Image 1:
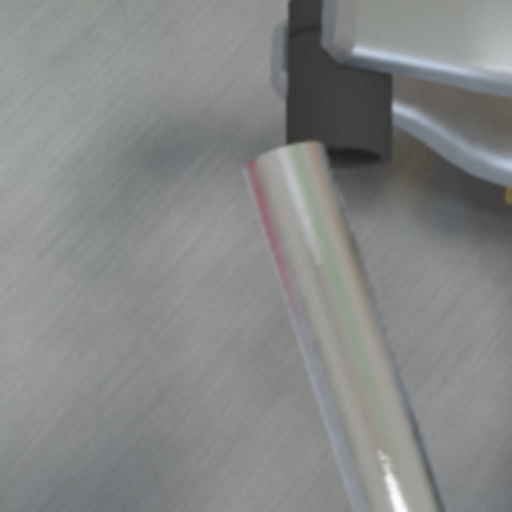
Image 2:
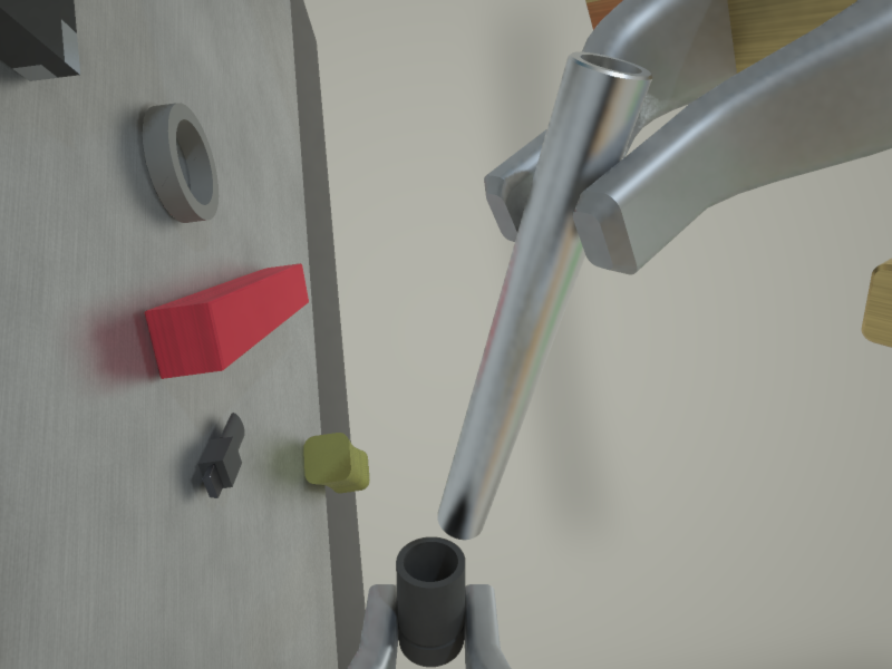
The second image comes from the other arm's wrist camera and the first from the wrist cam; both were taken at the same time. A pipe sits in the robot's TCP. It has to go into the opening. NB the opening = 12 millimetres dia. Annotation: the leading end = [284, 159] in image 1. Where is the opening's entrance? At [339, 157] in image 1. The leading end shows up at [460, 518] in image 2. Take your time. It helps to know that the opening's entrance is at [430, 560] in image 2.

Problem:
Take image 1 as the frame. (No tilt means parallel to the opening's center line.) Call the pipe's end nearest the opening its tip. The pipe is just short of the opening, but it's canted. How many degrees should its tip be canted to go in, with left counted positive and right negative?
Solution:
-18°
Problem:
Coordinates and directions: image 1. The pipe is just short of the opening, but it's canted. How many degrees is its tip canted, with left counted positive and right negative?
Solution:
+18°
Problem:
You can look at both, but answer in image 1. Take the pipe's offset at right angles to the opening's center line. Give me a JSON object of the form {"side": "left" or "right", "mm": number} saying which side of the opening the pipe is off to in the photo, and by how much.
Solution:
{"side": "left", "mm": 7.4}
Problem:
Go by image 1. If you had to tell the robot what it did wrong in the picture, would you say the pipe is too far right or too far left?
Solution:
I'd say it's too far left.
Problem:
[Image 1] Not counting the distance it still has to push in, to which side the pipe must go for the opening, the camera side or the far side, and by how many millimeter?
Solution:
To the far side, 10.3 mm.
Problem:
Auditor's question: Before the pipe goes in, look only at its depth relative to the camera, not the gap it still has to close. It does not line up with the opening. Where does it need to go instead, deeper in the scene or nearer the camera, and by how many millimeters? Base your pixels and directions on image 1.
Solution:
Deeper in the scene, 10.3 mm
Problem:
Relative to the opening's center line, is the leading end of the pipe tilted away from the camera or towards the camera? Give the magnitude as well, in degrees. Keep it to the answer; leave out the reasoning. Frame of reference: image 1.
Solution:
4° away
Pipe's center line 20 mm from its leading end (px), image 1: [331, 300]
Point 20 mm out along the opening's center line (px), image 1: [337, 296]
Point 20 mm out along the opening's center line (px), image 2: [430, 484]
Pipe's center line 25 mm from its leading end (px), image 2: [484, 447]
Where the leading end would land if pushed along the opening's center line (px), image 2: [460, 527]
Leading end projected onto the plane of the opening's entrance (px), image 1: [285, 139]
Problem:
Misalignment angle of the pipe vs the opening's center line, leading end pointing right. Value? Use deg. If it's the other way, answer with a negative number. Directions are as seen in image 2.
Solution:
-10
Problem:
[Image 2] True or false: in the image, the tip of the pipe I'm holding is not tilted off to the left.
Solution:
False
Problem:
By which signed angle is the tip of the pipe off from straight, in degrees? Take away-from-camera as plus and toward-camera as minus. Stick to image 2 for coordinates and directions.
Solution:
+16°
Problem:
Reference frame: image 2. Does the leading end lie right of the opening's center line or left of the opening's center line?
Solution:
Right
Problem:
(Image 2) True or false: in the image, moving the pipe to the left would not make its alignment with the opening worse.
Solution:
True
